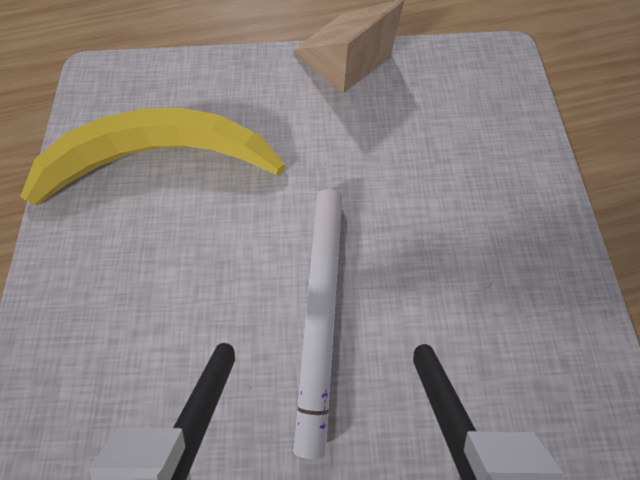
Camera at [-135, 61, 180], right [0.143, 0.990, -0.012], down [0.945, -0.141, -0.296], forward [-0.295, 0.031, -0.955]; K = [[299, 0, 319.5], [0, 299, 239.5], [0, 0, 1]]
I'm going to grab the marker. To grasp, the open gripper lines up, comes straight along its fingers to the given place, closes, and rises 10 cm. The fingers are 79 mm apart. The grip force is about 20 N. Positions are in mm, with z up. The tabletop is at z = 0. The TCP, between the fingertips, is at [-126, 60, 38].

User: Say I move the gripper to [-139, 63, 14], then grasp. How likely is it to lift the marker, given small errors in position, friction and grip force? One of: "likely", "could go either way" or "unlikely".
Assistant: unlikely

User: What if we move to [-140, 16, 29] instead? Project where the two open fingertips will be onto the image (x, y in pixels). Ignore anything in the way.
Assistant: [150, 336] and [312, 337]

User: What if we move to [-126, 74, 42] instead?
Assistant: [265, 349] and [447, 350]

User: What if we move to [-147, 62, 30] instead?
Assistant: [241, 307] and [402, 307]

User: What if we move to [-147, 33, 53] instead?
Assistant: [158, 314] and [348, 314]
